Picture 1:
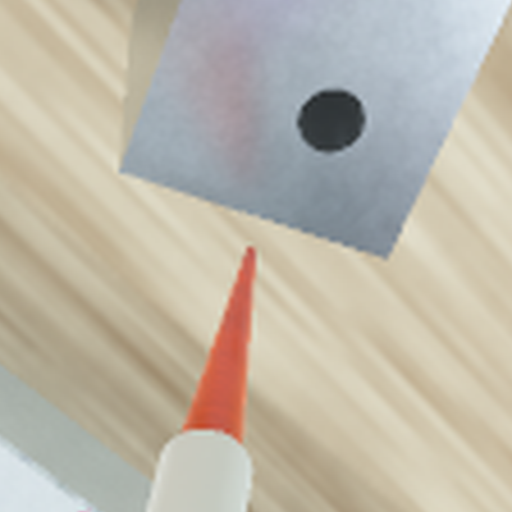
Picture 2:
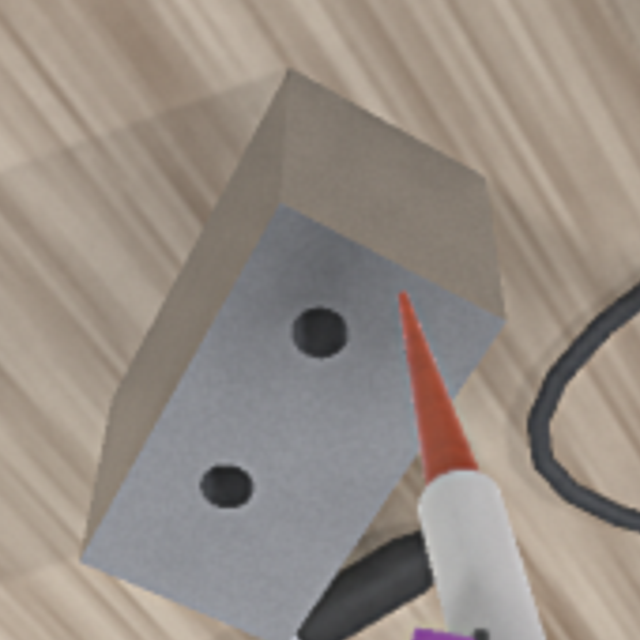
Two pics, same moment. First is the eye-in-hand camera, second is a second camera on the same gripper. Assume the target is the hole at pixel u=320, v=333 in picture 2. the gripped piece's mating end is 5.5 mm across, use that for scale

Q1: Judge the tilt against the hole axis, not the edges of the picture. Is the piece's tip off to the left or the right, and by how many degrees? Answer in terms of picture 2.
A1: The left, 6°
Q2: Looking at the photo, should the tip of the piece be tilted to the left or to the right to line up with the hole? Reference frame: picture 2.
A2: To the right.
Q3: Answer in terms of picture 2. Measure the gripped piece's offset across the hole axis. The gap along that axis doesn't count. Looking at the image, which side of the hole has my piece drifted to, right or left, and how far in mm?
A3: Right, 9.0 mm
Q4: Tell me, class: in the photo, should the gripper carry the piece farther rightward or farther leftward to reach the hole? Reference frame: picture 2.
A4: It should carry it farther leftward.
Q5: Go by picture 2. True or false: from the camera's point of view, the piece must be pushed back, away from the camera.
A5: True
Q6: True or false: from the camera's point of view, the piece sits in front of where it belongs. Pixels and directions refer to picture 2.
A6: True
